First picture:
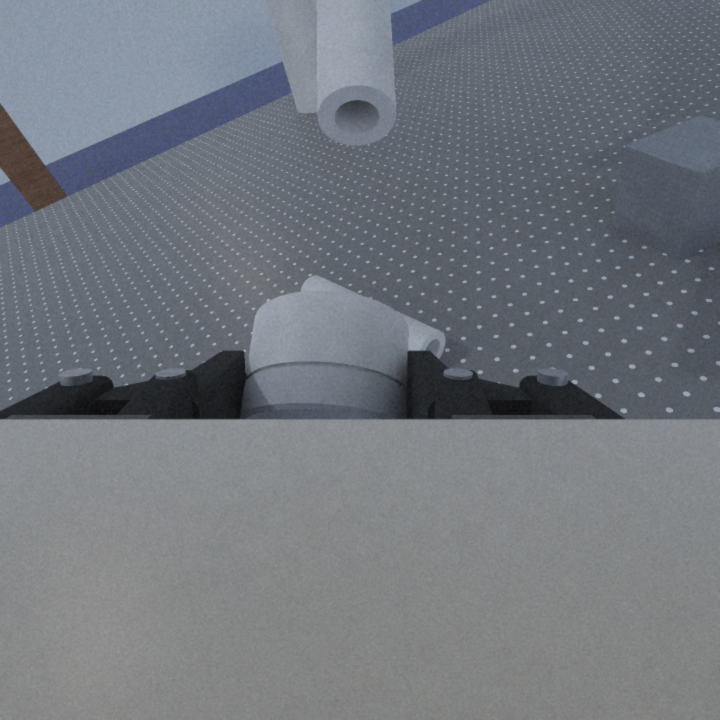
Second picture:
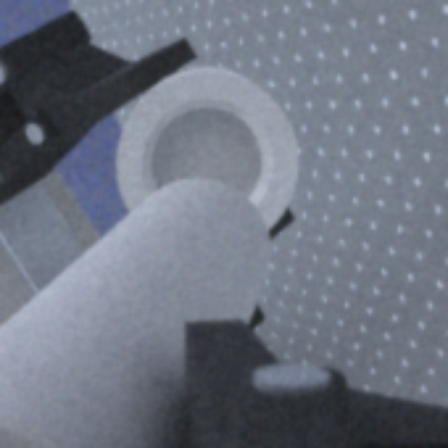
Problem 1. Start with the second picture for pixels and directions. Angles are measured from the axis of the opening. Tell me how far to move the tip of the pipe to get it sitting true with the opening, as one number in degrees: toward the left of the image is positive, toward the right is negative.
9°
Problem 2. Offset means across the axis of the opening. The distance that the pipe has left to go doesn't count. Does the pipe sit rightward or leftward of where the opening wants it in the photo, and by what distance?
Leftward, 2.9 mm
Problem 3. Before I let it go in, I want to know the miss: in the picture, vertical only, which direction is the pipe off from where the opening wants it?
Down
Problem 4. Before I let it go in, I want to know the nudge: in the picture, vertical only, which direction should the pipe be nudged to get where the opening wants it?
Up
